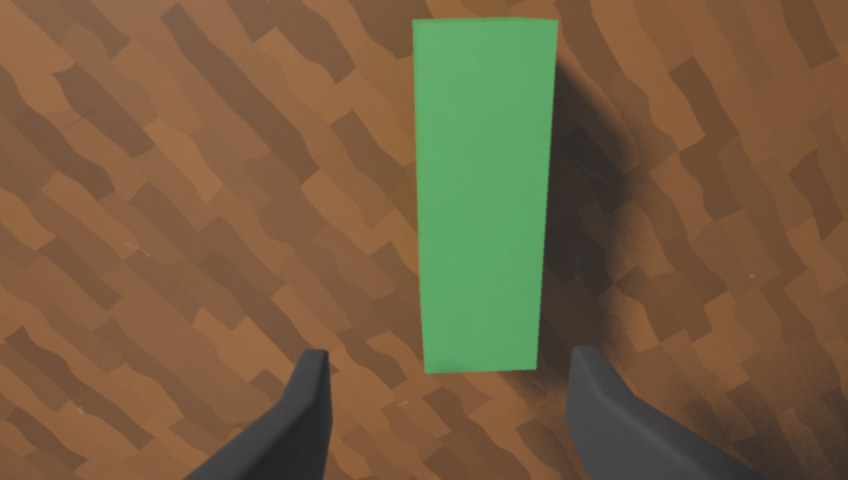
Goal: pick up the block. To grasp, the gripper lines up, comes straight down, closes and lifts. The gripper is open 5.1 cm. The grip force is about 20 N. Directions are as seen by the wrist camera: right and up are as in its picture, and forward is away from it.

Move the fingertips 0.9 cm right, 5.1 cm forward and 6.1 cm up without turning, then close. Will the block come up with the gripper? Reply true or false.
true

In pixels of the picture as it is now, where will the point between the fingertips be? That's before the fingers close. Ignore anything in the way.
(470, 142)

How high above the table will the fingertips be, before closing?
1.7 cm

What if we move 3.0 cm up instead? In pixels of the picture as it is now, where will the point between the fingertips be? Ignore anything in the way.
(450, 247)

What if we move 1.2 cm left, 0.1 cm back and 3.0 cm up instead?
(392, 248)

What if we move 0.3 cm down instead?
(450, 403)

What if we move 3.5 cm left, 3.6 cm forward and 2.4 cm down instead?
(316, 440)
